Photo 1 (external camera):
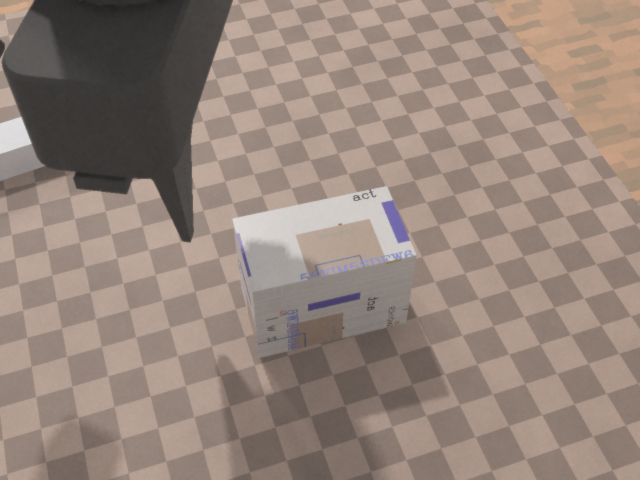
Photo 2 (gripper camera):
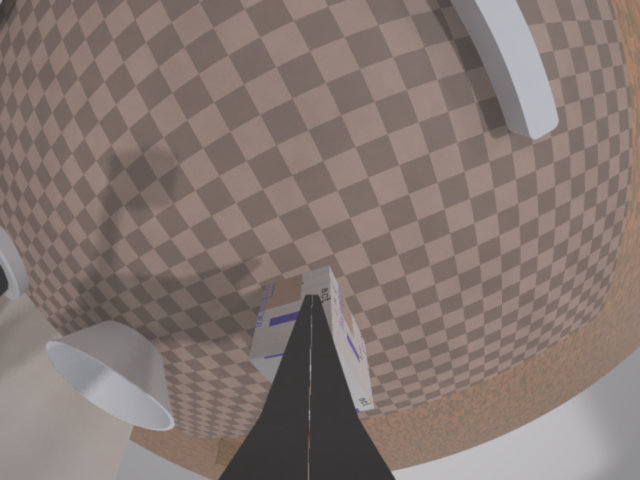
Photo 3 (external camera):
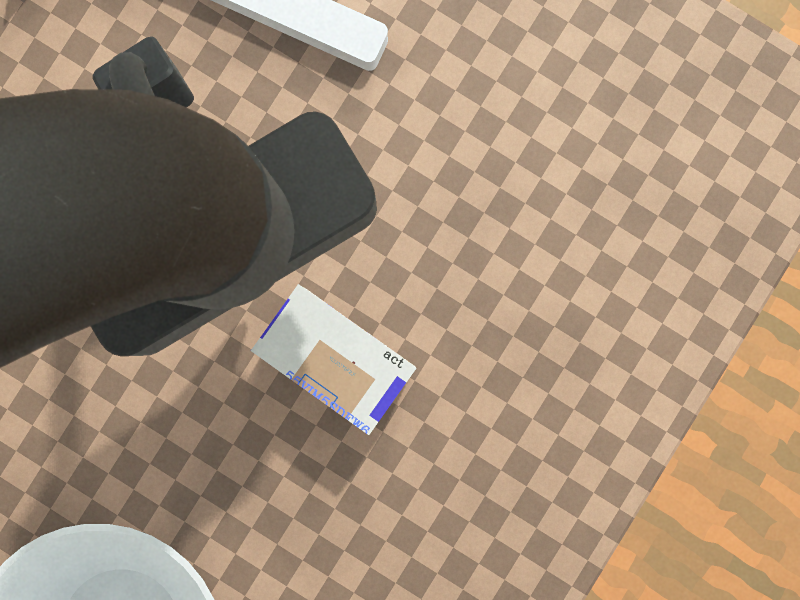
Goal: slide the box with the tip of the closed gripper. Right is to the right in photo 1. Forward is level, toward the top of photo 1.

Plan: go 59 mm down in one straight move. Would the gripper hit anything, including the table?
Yes
